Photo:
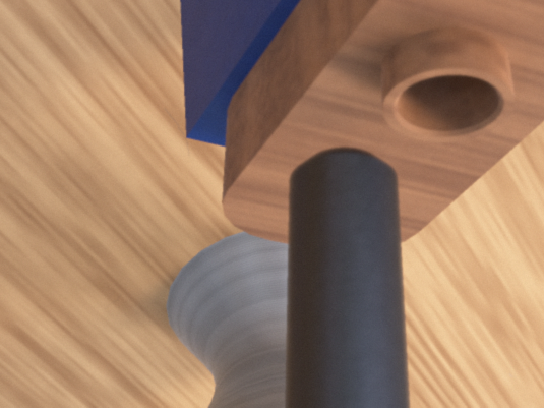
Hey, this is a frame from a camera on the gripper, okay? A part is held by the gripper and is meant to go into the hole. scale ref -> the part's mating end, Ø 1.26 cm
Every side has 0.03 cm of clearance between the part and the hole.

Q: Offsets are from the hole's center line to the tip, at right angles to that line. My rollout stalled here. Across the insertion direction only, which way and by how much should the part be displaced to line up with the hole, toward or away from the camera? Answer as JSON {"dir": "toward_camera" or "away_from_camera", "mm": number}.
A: {"dir": "away_from_camera", "mm": 6.9}
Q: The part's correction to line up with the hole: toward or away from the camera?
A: Away
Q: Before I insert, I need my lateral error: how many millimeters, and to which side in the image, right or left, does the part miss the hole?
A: 13.3 mm, left
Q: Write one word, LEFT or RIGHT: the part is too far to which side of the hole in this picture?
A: LEFT
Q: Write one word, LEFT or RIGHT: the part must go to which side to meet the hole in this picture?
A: RIGHT
